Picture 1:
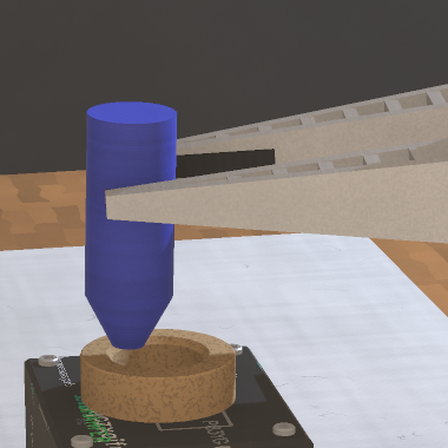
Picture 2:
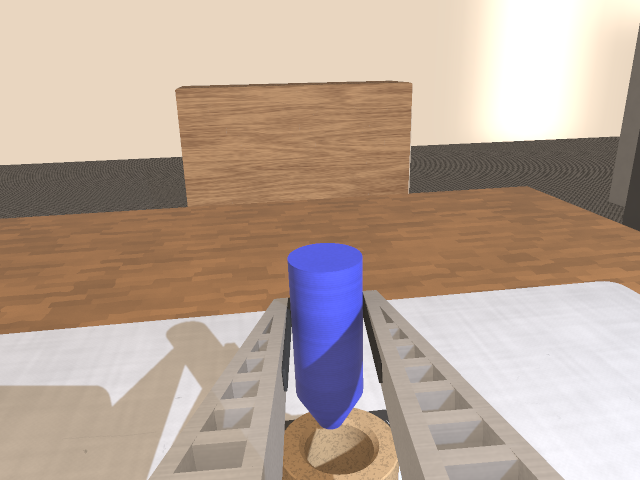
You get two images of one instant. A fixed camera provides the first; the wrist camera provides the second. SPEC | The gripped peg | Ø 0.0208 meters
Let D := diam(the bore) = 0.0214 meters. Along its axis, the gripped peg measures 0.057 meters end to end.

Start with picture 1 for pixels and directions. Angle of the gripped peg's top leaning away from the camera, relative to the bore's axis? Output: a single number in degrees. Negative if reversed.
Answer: -1
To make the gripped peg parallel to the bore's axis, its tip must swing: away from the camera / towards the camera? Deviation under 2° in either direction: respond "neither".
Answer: neither
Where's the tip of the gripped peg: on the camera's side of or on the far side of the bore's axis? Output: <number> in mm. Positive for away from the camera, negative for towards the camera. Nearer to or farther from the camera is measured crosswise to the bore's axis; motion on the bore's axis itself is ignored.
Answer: -2.5
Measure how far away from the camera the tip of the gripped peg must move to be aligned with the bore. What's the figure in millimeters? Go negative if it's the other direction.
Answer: 2.5
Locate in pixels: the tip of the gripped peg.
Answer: x=127, y=344
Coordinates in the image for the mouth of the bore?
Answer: x=157, y=352
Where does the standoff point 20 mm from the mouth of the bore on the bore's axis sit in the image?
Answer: x=156, y=271
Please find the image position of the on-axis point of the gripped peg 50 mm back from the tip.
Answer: x=131, y=140
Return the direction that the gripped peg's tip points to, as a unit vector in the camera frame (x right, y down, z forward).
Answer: [0.01, 0.97, 0.25]
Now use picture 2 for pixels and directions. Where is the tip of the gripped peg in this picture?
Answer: x=330, y=420
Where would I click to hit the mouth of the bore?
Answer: x=338, y=443
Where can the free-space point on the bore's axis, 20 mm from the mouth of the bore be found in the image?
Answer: x=338, y=388
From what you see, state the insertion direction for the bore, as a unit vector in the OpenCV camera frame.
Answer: [0.02, 0.94, 0.33]
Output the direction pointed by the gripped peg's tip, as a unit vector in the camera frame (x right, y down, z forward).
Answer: [0.04, 0.93, 0.36]
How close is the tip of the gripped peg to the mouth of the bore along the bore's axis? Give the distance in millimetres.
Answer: 2.9 mm
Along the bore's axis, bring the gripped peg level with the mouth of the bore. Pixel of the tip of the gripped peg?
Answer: x=330, y=428
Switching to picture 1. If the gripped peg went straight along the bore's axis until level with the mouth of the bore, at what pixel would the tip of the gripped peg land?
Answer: x=128, y=355
